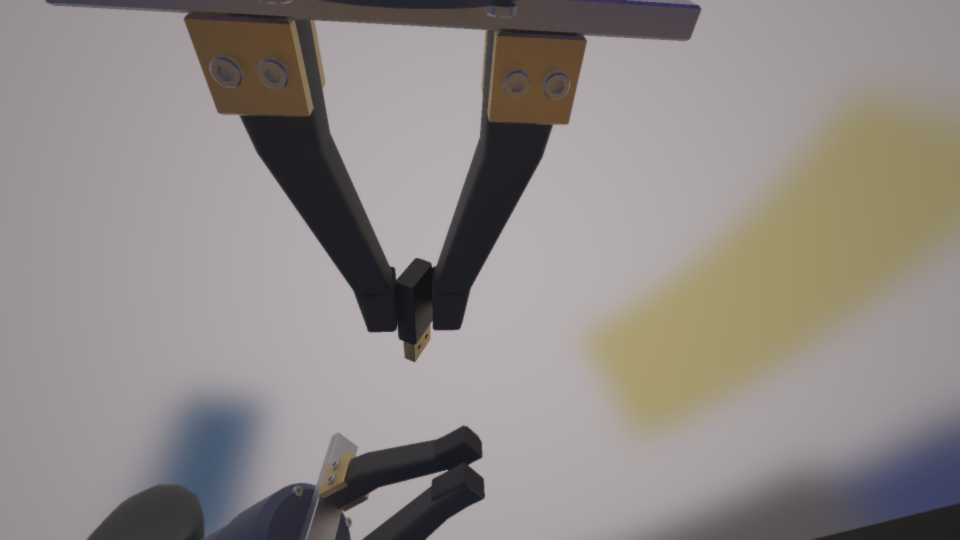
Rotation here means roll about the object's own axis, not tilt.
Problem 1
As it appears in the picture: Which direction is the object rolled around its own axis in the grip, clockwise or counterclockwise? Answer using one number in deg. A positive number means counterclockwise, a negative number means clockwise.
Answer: -28.5
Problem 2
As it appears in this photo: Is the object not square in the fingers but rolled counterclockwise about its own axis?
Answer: no
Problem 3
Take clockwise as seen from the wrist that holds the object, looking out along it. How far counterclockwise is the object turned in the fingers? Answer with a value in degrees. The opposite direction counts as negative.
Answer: -28.5
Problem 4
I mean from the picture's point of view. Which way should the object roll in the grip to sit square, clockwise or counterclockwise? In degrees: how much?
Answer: counterclockwise, 28.5 deg
